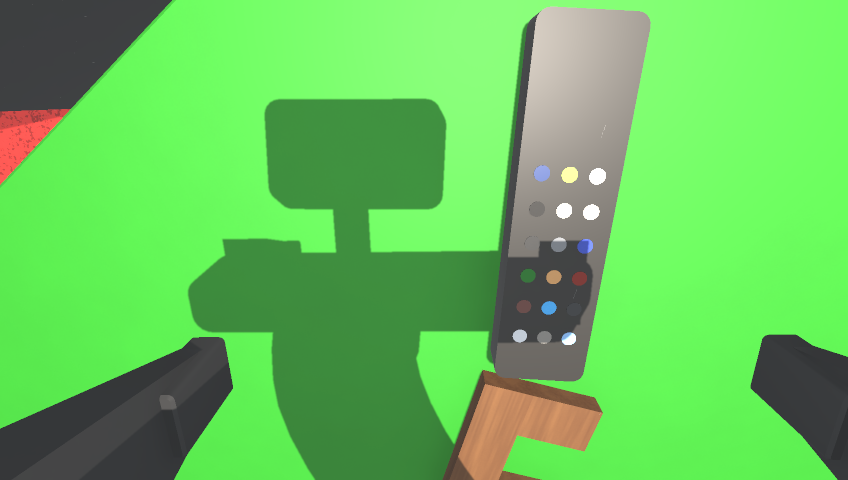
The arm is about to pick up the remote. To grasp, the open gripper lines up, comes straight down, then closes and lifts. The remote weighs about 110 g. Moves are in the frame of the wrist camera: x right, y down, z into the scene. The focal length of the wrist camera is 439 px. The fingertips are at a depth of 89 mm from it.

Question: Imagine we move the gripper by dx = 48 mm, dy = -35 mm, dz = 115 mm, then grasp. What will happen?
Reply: It's held firmly, and lifts cleanly.

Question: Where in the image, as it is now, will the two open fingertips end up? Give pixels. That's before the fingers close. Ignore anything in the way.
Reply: (441, 218) and (671, 215)

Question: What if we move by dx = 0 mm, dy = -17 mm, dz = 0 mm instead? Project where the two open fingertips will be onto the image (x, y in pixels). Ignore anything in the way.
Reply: (230, 282) and (754, 277)

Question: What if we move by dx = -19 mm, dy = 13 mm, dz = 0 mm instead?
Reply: (135, 424) and (656, 425)
